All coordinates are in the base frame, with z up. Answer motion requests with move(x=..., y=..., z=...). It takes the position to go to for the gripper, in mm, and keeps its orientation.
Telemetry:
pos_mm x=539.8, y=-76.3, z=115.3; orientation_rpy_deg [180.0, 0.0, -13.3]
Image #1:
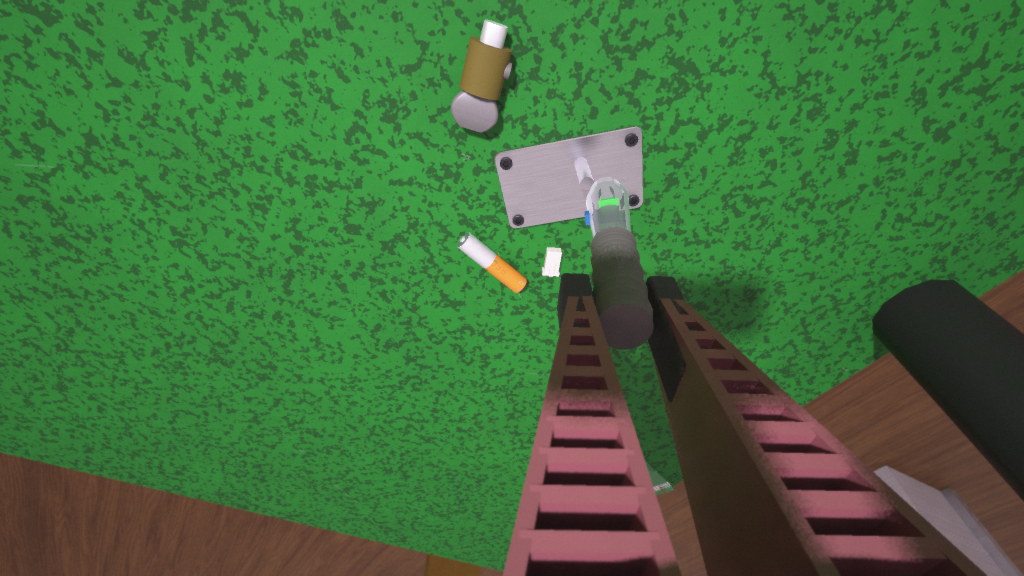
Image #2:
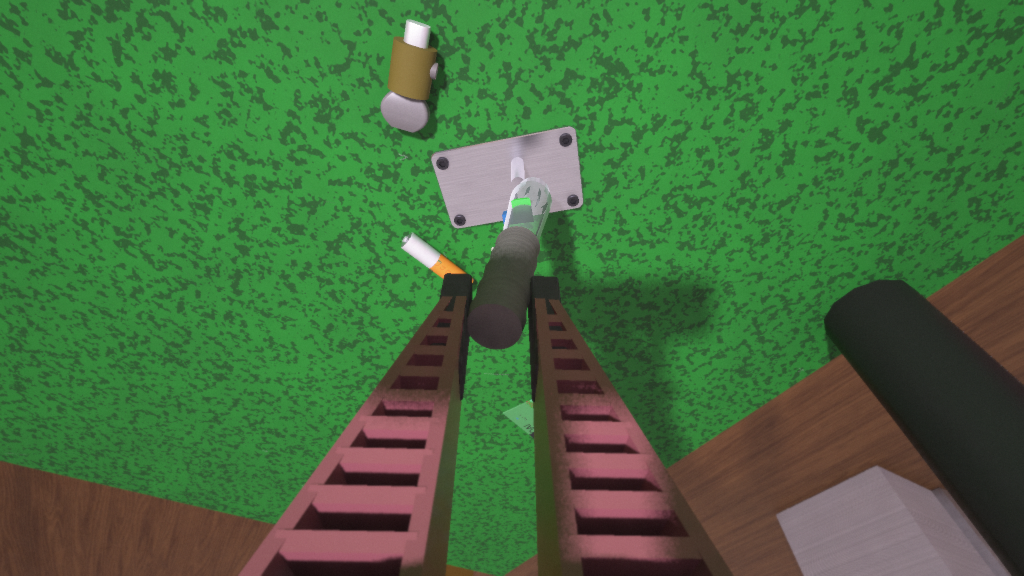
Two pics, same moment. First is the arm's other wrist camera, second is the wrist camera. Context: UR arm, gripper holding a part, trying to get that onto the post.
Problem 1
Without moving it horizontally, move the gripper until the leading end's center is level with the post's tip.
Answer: move(x=539.8, y=-76.3, z=103.5)
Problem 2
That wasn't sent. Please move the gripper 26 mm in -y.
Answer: move(x=539.8, y=-102.3, z=115.3)
